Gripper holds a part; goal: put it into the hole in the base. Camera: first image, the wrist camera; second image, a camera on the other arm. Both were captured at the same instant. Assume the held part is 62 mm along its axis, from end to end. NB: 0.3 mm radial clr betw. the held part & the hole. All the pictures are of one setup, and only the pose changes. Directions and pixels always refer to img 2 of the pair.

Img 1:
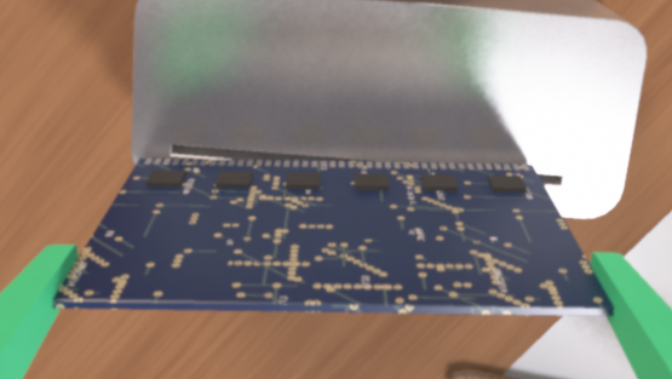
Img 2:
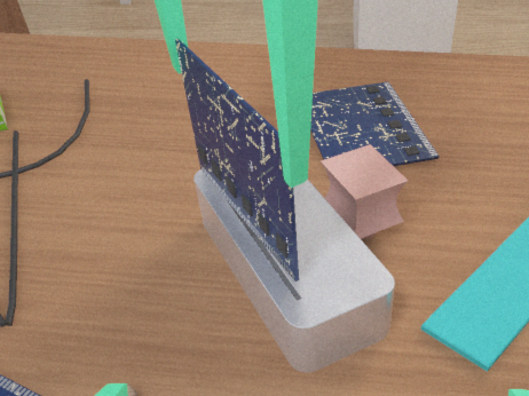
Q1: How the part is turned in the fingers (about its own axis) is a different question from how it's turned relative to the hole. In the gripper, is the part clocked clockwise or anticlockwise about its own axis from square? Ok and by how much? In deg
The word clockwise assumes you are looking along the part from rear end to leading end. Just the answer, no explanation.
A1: 0 deg
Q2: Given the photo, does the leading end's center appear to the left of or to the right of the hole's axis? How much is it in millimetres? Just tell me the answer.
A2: 2.0 mm left
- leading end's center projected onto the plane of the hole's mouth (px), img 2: x=245, y=221

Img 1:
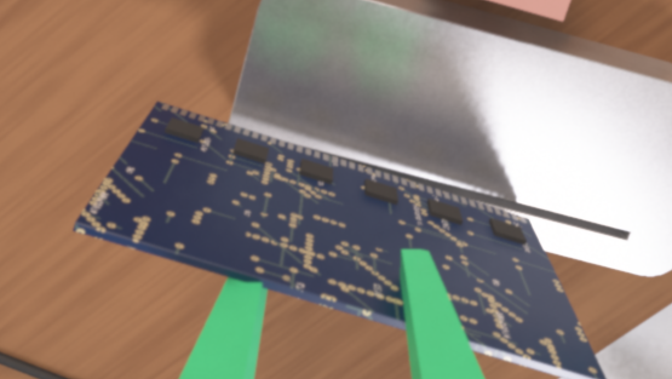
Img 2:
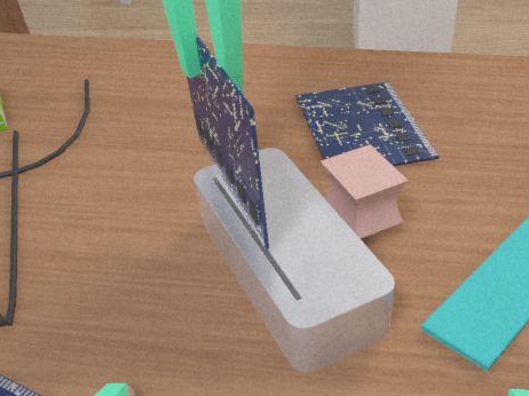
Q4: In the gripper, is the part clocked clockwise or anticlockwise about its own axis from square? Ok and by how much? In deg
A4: 18 deg clockwise
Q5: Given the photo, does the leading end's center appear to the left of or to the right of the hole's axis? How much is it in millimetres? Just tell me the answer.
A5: 6.2 mm left
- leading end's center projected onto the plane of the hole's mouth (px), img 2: x=232, y=197

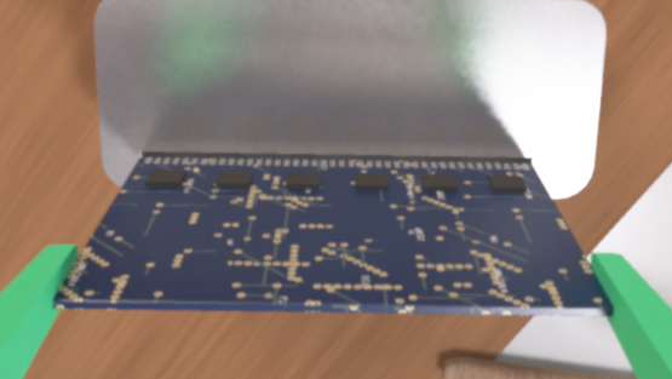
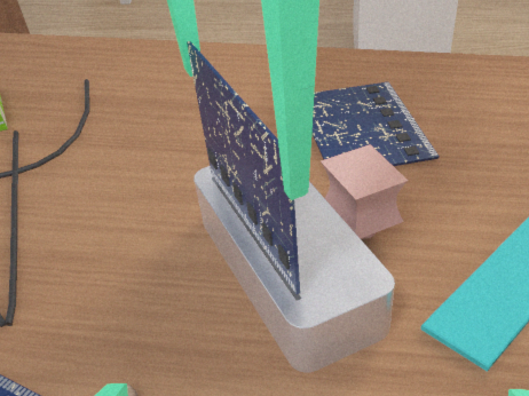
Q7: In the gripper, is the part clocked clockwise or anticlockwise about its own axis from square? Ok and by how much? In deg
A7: 0 deg
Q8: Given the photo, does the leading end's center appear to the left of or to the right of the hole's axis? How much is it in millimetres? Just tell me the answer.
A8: 0.0 mm
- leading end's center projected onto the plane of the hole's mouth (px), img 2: x=251, y=231
